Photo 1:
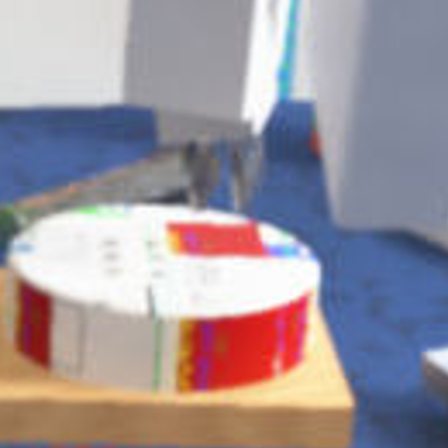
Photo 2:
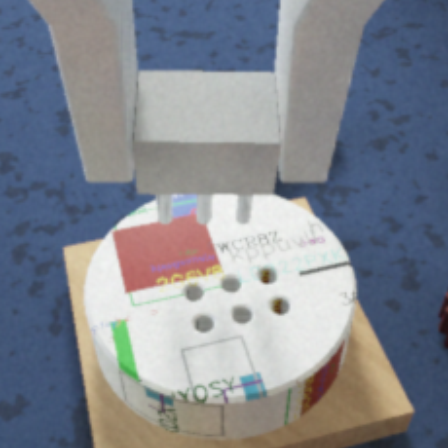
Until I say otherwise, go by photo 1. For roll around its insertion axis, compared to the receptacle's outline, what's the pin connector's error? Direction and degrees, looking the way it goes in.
Clockwise 15°
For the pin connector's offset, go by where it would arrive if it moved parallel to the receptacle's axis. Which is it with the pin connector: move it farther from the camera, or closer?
Move it closer to the camera, 3.6 mm.
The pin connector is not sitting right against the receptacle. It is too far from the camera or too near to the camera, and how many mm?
Too far from the camera, by 3.6 mm.
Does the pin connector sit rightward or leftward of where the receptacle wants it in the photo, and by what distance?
Rightward, 17.2 mm
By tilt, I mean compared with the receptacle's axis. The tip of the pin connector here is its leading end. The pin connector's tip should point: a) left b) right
a
